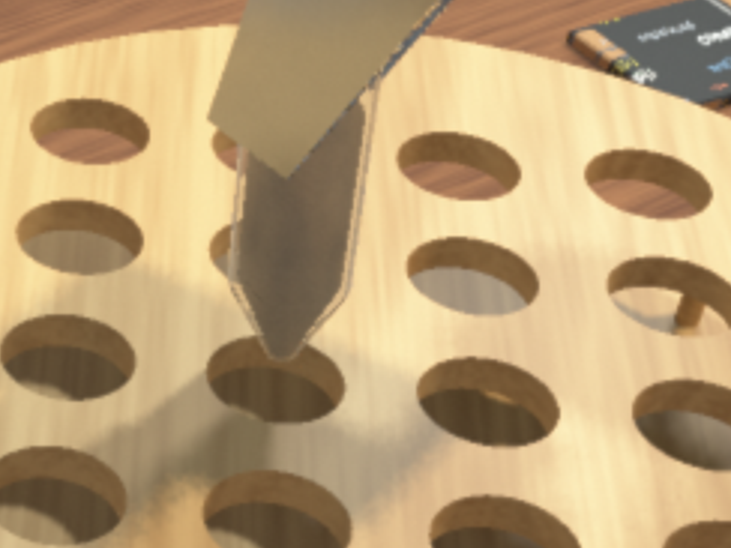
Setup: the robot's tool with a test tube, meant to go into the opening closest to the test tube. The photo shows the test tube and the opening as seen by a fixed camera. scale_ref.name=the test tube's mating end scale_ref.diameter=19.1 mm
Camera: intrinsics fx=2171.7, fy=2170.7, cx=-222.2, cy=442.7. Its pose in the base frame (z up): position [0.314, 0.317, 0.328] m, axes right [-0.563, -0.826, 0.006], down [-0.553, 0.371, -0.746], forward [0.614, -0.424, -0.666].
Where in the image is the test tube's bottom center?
(281, 351)
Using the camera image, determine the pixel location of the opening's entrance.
(275, 378)
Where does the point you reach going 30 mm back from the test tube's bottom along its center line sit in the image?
(296, 219)
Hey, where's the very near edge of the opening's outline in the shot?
(266, 421)
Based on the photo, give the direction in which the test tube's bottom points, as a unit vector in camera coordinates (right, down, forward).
[0.10, 0.64, 0.76]
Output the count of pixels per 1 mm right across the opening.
6.2
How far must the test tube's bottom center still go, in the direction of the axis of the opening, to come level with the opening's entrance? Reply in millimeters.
5.6 mm
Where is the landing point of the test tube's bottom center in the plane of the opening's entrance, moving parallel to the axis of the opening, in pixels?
(275, 378)
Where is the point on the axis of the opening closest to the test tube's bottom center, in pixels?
(280, 352)
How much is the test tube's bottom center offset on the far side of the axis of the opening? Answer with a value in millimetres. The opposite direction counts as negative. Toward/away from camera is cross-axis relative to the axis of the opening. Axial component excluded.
0.1
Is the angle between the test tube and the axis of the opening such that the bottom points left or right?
right
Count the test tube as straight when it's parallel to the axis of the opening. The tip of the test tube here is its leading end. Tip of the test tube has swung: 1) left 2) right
2
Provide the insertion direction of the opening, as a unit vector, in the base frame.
[0.00, 0.00, -1.00]
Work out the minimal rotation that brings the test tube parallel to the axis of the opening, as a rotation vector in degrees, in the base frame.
[9, 3, 0]
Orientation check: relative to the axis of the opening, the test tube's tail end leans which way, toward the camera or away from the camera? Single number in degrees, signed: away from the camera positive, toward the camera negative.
-9
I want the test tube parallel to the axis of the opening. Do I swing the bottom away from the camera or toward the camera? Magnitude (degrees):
toward, 9°
